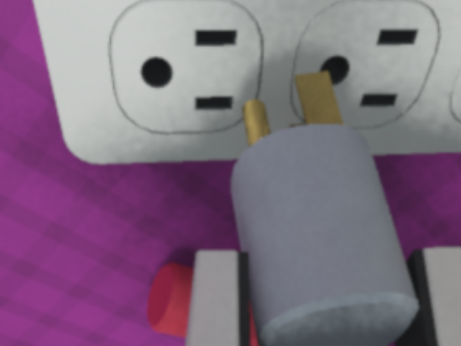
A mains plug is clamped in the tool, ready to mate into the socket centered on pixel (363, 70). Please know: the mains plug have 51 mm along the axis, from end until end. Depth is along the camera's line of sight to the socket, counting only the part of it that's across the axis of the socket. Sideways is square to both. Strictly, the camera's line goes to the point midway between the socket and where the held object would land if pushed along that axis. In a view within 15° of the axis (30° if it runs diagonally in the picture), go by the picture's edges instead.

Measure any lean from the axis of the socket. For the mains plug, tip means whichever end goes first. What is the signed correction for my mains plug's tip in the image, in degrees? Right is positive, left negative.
-6°

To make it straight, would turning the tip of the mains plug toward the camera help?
No

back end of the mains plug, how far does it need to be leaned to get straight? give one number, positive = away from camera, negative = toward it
-12°

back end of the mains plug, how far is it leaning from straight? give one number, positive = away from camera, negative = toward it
+12°

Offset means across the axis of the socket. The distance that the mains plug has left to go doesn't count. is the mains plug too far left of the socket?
yes

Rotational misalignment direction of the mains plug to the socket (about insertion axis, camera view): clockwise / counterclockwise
counterclockwise

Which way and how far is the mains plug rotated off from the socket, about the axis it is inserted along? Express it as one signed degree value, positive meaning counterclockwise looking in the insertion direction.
+6°
